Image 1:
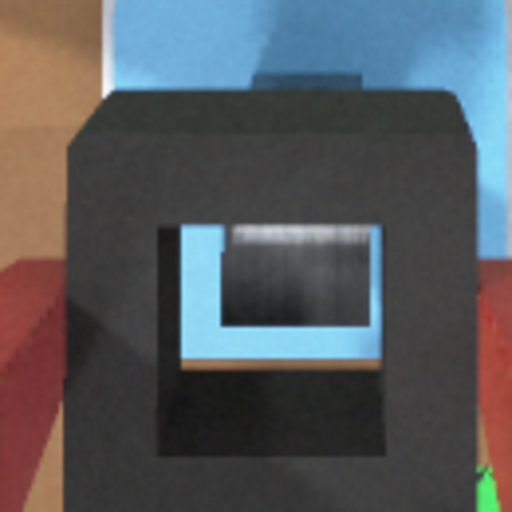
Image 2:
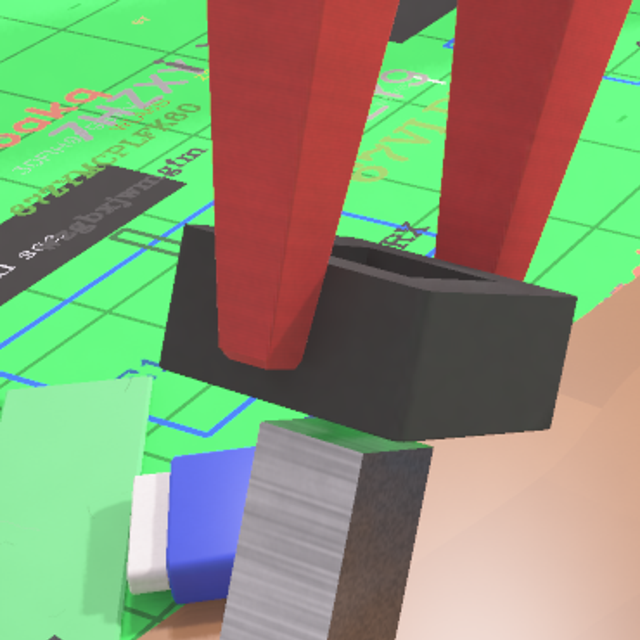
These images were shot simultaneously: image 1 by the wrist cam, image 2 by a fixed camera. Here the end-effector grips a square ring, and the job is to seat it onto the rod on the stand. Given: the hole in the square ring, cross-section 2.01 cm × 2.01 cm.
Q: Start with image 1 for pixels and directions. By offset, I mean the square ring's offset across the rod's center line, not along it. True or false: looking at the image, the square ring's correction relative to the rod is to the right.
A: True
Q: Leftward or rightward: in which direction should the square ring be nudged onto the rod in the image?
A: Rightward
